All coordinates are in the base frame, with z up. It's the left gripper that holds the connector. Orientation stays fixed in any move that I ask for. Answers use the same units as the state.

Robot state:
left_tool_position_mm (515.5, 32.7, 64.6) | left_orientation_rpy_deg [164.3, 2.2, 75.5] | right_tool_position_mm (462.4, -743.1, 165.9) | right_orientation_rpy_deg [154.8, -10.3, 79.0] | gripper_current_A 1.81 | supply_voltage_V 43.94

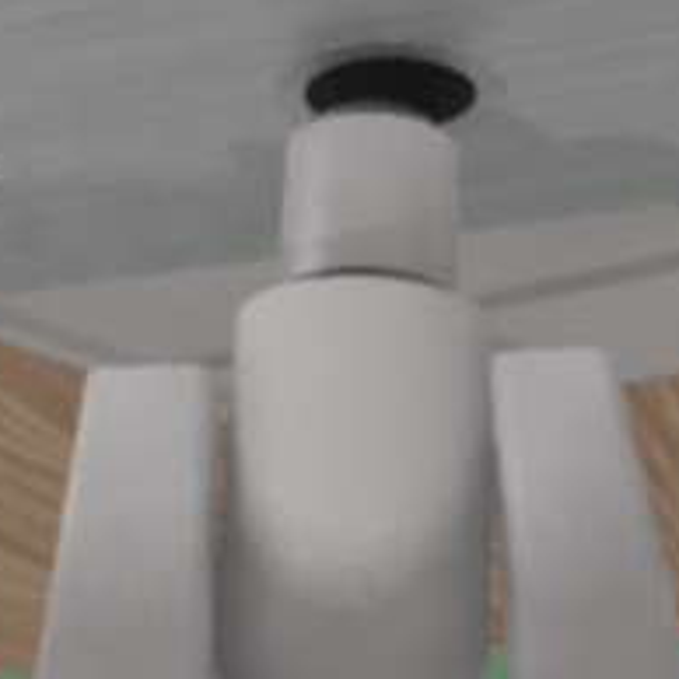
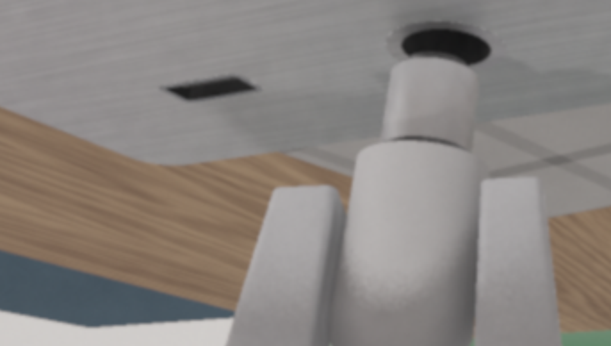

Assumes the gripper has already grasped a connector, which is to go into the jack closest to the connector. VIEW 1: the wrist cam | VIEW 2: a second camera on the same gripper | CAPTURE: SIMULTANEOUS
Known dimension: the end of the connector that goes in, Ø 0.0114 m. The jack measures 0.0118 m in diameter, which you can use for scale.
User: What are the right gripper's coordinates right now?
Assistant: (462.4, -743.1, 165.9)
